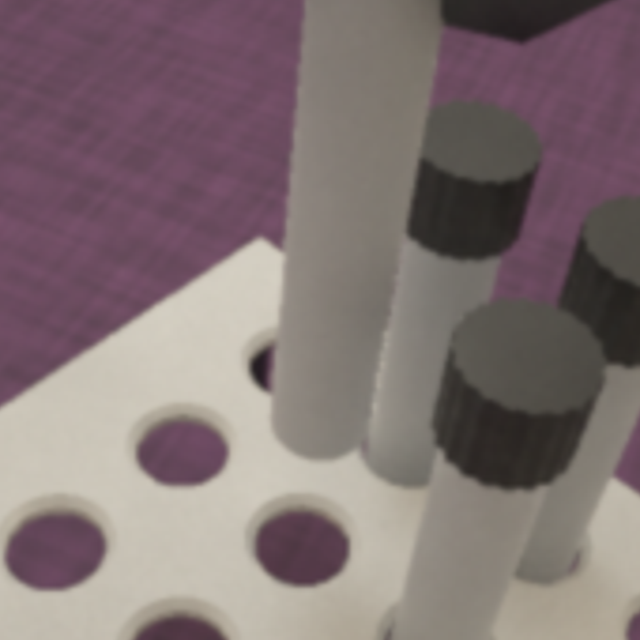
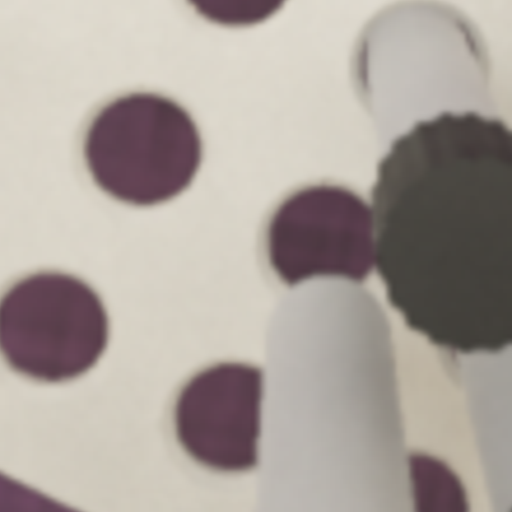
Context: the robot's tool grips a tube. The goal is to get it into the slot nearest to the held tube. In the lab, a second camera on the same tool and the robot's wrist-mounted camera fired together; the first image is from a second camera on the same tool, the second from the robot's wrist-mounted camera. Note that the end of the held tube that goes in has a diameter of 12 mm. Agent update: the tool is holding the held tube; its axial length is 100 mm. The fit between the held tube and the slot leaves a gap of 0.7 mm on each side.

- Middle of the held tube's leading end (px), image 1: (319, 426)
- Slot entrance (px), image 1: (303, 540)
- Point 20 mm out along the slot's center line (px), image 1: (315, 449)
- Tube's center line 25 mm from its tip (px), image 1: (339, 275)
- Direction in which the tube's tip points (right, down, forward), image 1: [-0.12, 0.67, 0.73]
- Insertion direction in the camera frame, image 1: [-0.12, 0.66, 0.74]
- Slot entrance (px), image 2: (325, 247)
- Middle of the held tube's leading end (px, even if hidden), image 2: (328, 332)
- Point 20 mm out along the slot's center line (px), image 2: (327, 323)
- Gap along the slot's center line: 23.7 mm
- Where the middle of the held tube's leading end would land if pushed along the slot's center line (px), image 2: (325, 241)
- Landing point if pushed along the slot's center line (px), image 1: (304, 536)
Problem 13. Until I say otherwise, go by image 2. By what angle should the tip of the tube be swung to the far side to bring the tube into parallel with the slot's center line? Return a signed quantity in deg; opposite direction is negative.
0
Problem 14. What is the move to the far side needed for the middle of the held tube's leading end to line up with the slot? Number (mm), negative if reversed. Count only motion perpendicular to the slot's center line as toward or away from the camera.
0.6
